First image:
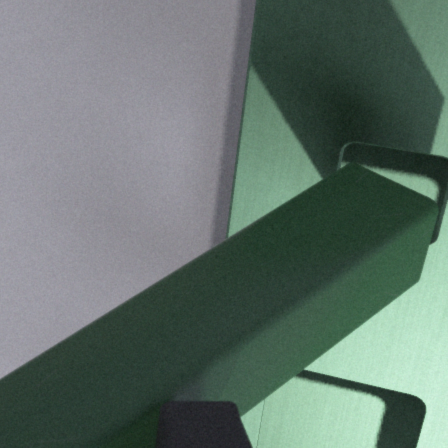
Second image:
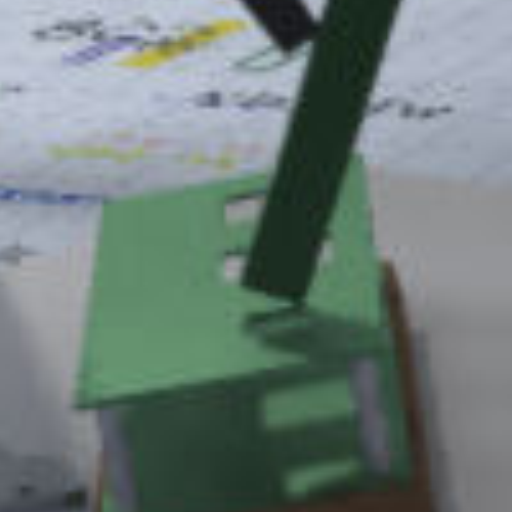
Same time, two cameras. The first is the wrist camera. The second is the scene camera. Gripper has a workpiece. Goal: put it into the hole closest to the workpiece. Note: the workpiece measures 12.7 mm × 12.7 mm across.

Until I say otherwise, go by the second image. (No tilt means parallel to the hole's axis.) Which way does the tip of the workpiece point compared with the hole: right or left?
Left
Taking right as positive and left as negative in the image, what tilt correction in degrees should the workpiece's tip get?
28°
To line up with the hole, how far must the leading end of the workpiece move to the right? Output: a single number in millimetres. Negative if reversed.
0
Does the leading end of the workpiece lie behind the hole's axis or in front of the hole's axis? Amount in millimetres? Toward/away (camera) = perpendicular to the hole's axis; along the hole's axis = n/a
0 mm
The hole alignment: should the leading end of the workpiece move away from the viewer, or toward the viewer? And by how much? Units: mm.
0 mm
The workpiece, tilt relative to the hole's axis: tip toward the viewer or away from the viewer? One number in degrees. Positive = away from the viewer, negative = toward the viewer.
1
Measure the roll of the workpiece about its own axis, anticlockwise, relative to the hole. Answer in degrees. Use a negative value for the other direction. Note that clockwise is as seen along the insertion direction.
-1
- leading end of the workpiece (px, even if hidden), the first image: [385, 220]
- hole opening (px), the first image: [389, 194]
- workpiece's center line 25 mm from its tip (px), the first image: [260, 306]
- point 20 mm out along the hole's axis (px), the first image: [376, 285]
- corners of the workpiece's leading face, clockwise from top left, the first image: [354, 164], [437, 203], [416, 277], [338, 236]
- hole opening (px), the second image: [277, 319]
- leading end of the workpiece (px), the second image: [271, 288]
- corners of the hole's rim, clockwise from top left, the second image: [244, 316], [310, 303], [312, 323], [244, 336]
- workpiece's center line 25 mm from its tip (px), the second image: [311, 164]
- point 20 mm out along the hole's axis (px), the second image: [257, 219]
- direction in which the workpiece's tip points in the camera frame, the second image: [-0.28, 0.91, 0.32]
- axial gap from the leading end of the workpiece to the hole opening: 6 mm
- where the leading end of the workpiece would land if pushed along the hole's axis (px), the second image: [277, 319]
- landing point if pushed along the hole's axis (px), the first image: [389, 194]
